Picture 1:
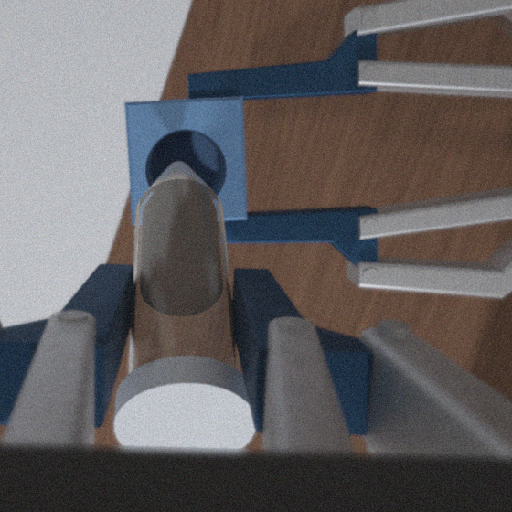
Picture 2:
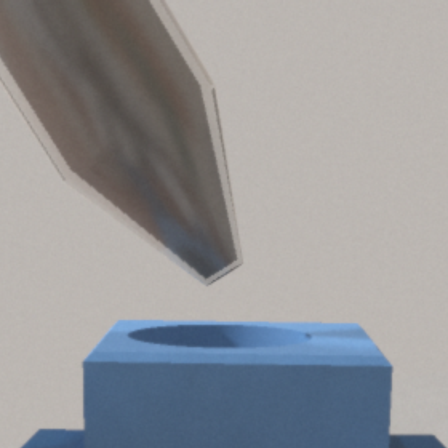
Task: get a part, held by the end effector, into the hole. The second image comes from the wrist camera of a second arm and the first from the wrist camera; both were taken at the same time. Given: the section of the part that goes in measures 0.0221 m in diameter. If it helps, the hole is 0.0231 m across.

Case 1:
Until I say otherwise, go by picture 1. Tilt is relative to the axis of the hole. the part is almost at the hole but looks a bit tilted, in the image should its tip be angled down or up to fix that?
its tip should be angled down.

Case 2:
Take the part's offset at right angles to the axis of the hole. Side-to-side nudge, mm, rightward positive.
2.1 mm

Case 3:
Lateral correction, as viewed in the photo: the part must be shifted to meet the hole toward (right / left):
Right

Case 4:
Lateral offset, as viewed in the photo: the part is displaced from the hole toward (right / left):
Left
